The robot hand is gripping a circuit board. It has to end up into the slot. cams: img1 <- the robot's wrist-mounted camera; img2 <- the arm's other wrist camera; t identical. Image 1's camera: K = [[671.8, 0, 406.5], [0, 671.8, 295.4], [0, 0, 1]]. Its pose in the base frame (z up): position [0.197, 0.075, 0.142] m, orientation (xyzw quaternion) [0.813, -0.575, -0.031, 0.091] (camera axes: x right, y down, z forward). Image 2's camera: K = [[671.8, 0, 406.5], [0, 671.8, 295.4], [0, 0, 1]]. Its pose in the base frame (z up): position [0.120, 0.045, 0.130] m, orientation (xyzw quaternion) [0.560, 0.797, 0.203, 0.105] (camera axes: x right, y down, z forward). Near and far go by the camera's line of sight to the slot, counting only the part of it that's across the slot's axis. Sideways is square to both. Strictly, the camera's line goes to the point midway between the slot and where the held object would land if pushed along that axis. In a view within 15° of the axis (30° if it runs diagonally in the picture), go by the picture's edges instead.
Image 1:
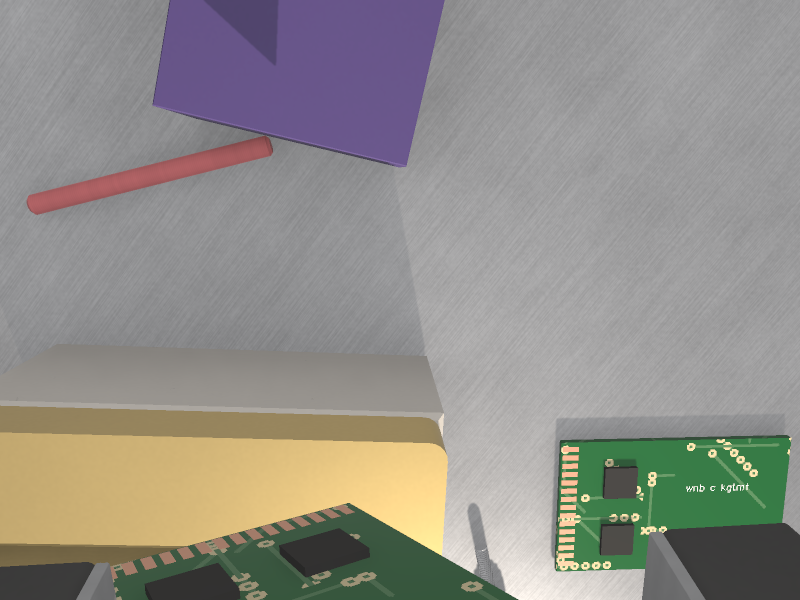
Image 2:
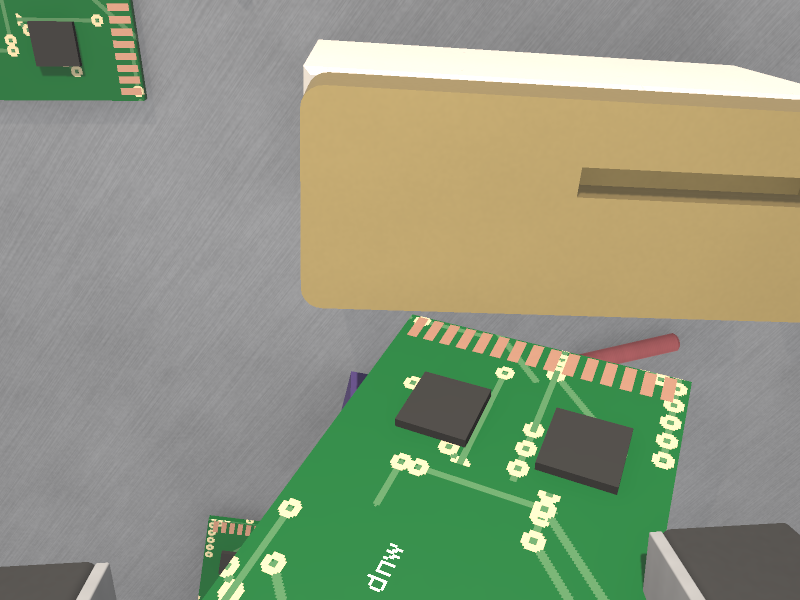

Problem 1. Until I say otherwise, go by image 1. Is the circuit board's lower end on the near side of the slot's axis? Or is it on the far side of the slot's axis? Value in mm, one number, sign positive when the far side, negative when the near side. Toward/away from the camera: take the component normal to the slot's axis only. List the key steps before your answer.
Image 1: tip at (231, 540), slot at (91, 556)
Image 2: tip at (541, 349), slot at (705, 188)
Let g be the gap along the axis, d the offset away from image 1's camera, and s the offset to the right in image 1
s ≈ 15.0 mm
In image 1 it looks -9.0 mm out along the axis: 0.6 g + 0.79 d - 0.08 s = -9.0
In image 2 it looks 23.7 mm across the axis (down is positive): -1.0 d - 0.01 s = 23.7
Solving: g = 18.4 mm, d = -23.8 mm
Answer: -23.8
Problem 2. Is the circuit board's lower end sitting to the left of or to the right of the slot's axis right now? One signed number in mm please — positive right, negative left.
+15.0
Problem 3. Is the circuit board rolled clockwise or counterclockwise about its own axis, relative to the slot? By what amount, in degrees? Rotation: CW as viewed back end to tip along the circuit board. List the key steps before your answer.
Across its tip, its midline runs from (87, 579) to (348, 508)
Matched to the slot, that would run from (86, 568) to (349, 517)
So it's rolled about 4° counterclockwise
Answer: counterclockwise, 4 deg
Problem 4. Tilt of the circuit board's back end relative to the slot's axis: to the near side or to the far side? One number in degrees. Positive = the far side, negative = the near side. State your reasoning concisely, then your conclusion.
Tip at (231, 540)
10 mm back along its center line: (258, 568)
If it were straight, that would be at (212, 591)
The difference has a component of 33.2 px to the near side
At about 8.66 px/mm, that's 33.2 / 8.66 = 3.8 mm
Its back end leans asin(3.8 / 10) = 22° that way, so its tip points to the far side
Answer: -22
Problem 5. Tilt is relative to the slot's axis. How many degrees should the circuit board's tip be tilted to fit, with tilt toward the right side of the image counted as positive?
19°
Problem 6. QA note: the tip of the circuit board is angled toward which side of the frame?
Left
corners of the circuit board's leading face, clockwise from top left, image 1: (86, 572), (348, 502), (349, 514), (88, 586)
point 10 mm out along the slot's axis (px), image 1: (60, 598)
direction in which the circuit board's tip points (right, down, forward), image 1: [-0.51, 0.01, 0.86]
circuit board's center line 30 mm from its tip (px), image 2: (438, 575)
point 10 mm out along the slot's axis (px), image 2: (744, 213)
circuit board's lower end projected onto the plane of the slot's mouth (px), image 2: (508, 280)
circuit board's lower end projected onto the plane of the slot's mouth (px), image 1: (256, 472)
